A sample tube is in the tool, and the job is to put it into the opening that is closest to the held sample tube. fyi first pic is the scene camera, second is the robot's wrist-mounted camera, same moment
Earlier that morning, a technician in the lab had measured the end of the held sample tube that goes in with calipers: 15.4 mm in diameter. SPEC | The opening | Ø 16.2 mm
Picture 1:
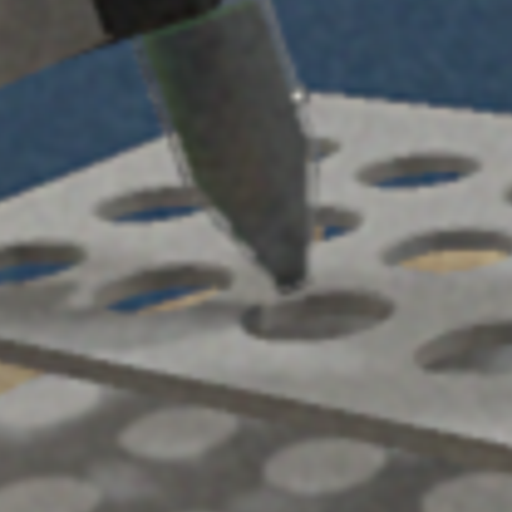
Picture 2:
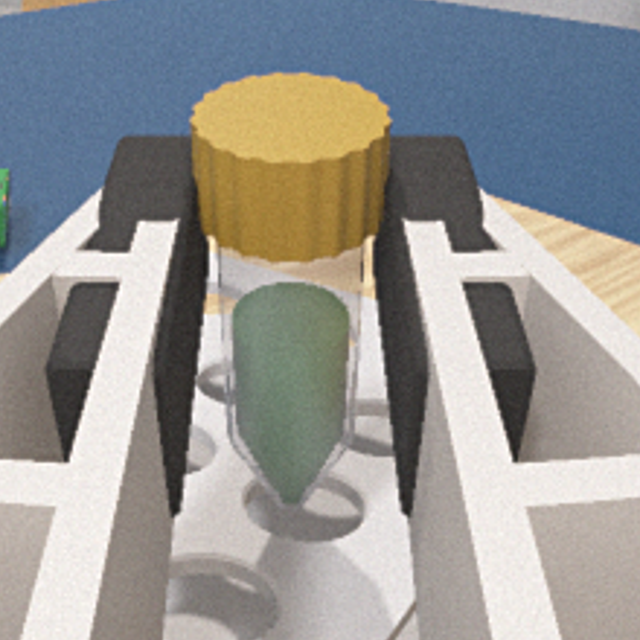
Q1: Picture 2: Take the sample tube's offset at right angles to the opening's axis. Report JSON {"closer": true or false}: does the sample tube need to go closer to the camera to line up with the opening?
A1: {"closer": false}
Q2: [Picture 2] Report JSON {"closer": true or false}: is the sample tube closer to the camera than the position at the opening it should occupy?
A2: {"closer": true}
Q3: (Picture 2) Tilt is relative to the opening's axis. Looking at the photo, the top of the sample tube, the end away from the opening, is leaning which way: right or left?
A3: left
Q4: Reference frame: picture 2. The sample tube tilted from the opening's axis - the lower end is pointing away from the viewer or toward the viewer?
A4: away
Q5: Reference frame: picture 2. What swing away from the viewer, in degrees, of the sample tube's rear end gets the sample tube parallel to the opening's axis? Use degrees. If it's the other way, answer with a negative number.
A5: 14
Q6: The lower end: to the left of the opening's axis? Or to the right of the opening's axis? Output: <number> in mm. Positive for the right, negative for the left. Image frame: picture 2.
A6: -2.0
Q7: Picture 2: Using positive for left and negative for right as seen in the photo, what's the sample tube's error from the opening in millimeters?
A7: +2.0 mm
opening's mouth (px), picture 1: (317, 314)
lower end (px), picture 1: (295, 288)
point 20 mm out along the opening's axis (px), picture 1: (294, 138)
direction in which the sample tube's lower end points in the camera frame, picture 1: [0.30, 0.91, 0.28]
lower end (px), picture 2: (290, 499)
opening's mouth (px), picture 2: (305, 502)
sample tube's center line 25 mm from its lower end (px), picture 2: (290, 357)
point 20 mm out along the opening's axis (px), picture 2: (320, 374)
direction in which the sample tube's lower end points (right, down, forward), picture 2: [0.00, 0.89, 0.45]
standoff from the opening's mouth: 2.3 mm
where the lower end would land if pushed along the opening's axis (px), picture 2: (289, 512)
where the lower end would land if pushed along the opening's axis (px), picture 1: (297, 308)
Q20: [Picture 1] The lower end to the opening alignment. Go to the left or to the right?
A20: right
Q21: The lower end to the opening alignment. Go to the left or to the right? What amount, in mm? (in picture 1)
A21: 2.0 mm right
